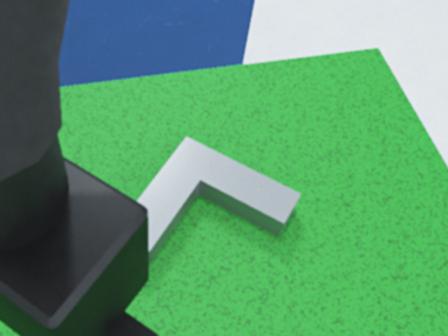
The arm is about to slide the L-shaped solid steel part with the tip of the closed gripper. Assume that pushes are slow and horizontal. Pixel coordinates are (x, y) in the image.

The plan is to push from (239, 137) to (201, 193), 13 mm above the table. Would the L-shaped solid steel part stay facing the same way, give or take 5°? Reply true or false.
true
